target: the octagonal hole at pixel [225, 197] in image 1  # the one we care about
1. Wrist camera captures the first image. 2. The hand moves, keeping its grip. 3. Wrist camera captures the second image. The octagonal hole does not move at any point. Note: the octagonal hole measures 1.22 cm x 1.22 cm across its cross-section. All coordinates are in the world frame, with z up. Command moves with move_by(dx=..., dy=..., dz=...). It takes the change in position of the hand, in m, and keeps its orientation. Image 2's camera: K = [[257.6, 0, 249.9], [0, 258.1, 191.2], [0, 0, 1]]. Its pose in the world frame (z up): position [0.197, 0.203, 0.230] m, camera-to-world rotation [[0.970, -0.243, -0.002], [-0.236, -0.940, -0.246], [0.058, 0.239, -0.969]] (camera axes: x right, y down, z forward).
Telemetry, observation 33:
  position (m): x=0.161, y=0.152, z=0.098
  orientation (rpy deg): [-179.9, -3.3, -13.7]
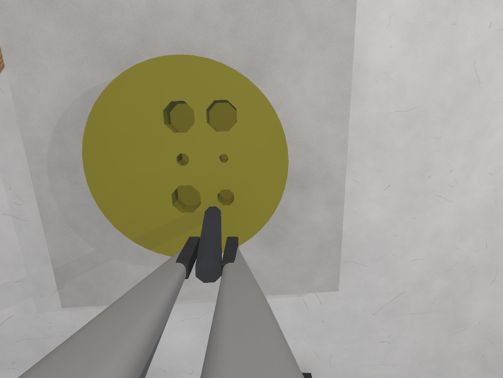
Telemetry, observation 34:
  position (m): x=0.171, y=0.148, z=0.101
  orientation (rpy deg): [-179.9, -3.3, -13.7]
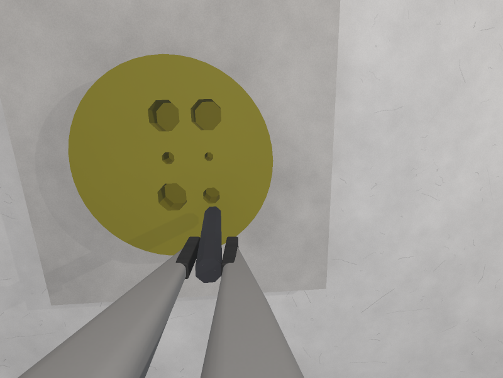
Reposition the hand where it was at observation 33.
move_by(dx=-0.010, dy=0.004, dz=-0.003)
